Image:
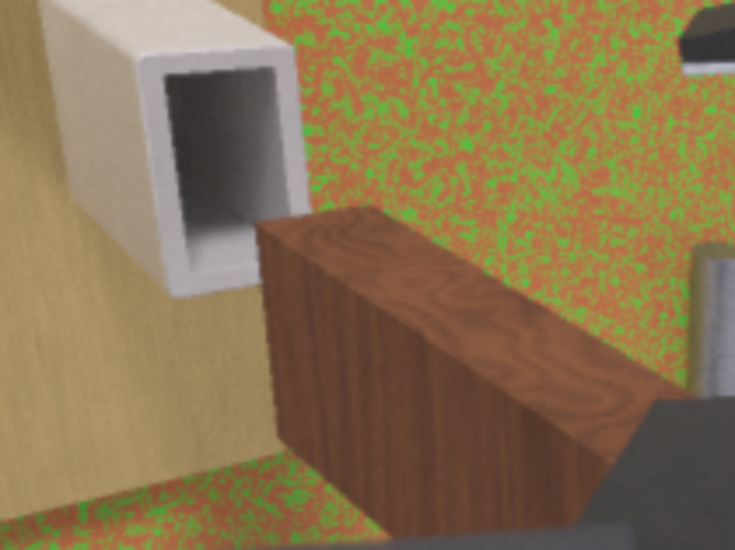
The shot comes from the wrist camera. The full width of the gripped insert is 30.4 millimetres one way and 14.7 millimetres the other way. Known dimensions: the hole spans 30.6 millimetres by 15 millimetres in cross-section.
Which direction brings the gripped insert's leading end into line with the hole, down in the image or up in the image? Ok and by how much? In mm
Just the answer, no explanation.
up, 9.2 mm
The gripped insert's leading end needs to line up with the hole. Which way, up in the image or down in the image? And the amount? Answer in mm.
up, 9.2 mm
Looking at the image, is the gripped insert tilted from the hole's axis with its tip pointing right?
no
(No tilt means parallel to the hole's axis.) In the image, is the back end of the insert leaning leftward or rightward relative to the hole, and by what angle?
Rightward, 3.2°
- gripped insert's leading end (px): (323, 321)
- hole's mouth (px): (232, 172)
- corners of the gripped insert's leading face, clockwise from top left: (253, 222), (370, 204), (385, 410), (277, 438)
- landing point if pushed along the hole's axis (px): (223, 235)
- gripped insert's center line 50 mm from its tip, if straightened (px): (496, 470)
